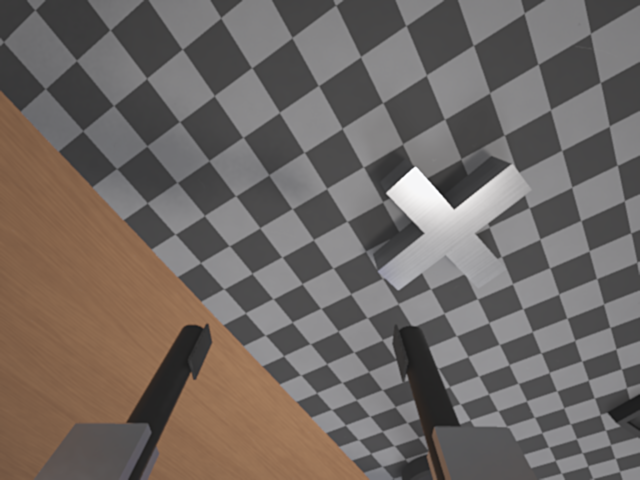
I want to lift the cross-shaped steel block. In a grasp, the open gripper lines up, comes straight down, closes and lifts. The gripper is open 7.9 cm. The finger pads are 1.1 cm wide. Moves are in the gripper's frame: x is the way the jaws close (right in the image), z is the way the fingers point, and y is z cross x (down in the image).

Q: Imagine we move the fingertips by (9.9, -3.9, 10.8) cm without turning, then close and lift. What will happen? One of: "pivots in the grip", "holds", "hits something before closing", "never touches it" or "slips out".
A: hits something before closing

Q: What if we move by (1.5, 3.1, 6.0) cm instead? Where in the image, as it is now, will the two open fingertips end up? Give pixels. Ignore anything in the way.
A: (272, 304) and (393, 305)

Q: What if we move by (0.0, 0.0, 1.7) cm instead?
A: (222, 307) and (386, 308)
